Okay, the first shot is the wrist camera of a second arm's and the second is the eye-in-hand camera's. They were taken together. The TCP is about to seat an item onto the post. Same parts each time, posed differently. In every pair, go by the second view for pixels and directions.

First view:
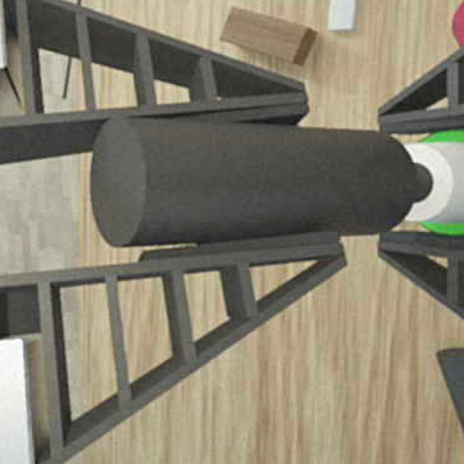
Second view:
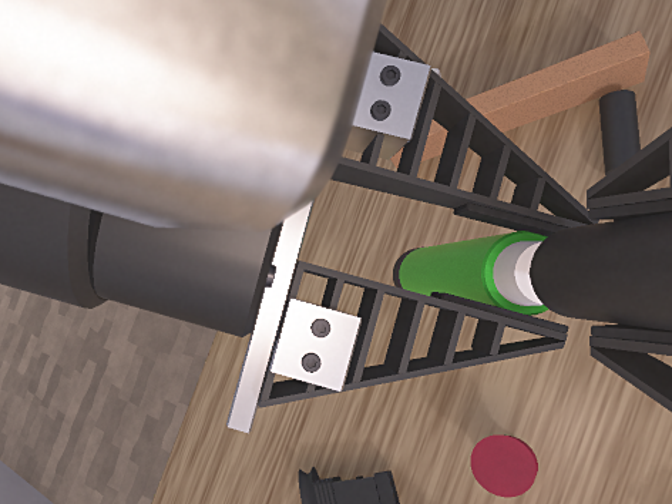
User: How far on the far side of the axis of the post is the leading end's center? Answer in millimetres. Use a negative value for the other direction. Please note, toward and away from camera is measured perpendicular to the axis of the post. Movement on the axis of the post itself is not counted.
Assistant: 0.0

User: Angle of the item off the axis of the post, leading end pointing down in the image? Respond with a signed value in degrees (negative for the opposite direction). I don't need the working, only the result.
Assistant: 0

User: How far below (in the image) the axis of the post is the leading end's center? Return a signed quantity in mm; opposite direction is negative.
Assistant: 0.0
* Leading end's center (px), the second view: [575, 272]
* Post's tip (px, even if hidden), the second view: [562, 272]
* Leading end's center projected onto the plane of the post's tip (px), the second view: [562, 272]

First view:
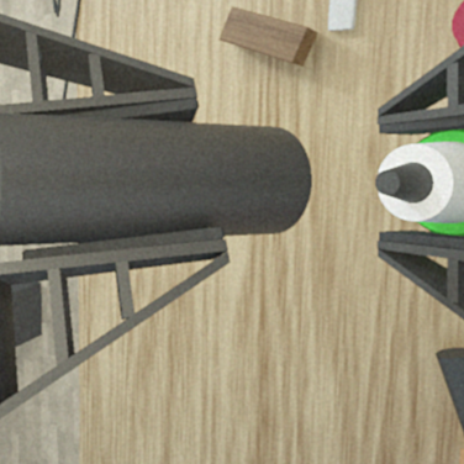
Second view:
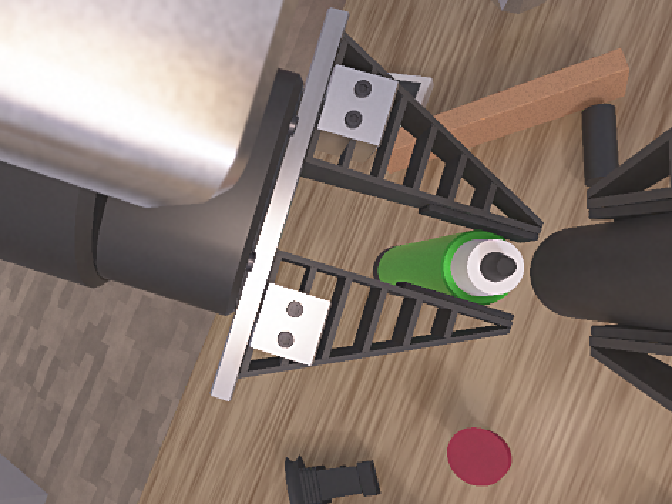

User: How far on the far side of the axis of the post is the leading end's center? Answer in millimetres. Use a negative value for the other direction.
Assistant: 4.1

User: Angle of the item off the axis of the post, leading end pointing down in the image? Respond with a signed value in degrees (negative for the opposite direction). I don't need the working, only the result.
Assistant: 0

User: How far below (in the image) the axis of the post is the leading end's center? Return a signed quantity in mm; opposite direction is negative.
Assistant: 1.8
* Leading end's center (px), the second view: [575, 272]
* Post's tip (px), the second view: [506, 266]
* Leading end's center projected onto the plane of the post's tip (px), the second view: [524, 273]
